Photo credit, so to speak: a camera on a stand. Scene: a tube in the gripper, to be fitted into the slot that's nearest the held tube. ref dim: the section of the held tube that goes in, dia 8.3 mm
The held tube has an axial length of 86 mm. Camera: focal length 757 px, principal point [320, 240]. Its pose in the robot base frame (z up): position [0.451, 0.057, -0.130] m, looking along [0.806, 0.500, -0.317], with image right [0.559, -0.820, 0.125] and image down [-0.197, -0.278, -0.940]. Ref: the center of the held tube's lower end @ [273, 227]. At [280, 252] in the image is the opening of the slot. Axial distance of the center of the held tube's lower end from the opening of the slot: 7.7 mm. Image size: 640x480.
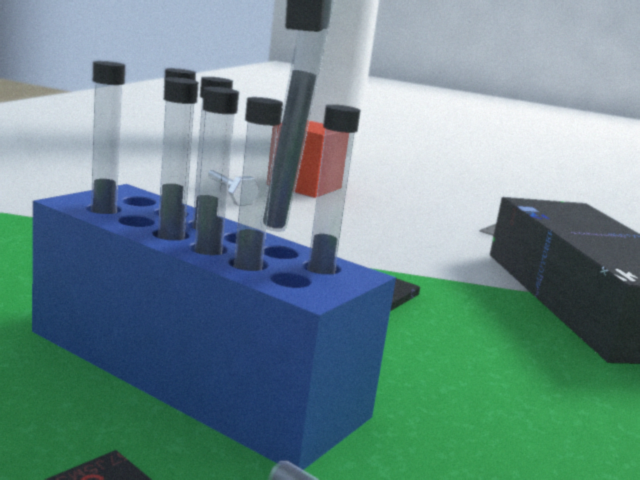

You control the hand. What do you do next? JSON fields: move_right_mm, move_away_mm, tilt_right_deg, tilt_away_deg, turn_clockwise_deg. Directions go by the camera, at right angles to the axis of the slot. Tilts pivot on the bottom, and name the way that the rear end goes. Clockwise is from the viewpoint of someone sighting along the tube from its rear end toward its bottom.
{"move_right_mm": 3.0, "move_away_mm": -0.3, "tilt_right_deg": -5, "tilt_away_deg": 2, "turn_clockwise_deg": 0}
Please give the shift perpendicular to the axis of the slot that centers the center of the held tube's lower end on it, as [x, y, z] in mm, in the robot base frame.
[1.5, -2.6, 0.0]
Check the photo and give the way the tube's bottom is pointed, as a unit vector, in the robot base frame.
[-0.03, 0.08, -1.00]
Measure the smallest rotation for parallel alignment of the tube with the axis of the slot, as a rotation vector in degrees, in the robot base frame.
[-5, -2, 0]
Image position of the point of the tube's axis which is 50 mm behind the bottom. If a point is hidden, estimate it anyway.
[306, 63]
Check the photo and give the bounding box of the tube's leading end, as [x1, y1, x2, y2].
[261, 222, 285, 231]
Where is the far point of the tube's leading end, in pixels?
[273, 223]
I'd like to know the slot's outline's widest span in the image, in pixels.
37 px
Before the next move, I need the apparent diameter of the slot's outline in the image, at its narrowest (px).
12 px
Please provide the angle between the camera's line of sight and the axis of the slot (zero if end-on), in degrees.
70°
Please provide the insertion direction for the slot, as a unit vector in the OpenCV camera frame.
[-0.13, 0.94, 0.32]
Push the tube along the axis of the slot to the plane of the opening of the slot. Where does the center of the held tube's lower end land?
[270, 250]
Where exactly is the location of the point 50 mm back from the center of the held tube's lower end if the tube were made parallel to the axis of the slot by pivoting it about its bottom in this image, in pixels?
[291, 60]
